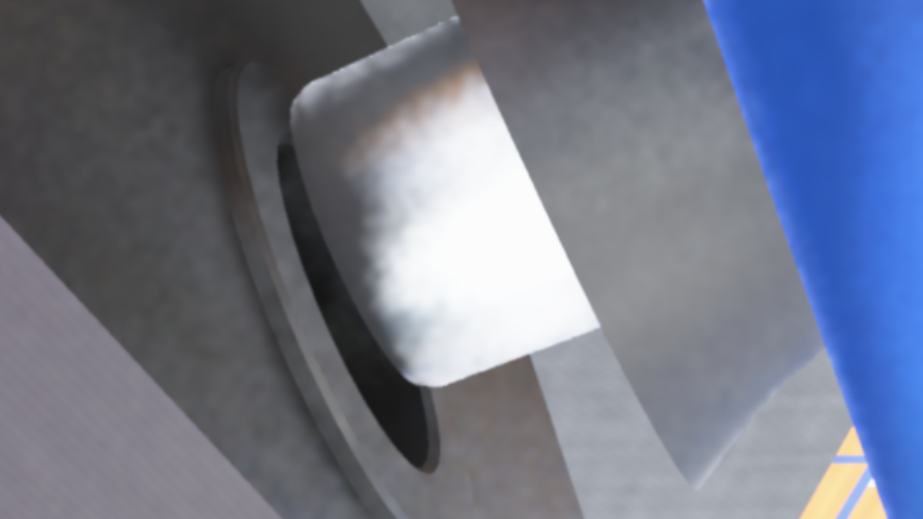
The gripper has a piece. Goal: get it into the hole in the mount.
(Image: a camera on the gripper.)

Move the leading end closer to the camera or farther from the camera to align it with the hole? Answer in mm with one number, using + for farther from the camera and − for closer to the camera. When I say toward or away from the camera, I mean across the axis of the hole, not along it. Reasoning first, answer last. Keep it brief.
Leading end at (361, 237), hole at (361, 297)
Gap along the axis ≈ 0.8 mm
Pushed straight in, it lands at (350, 242)
Its miss has a component of 12.0 px farther from the camera
Scale that way ≈ 3.17 px/mm
Offset = 12.0 / 3.17 = 3.8 mm
Answer: -3.8
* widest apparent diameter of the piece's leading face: 311 px
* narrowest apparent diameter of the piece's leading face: 63 px
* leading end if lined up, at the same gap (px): (372, 292)
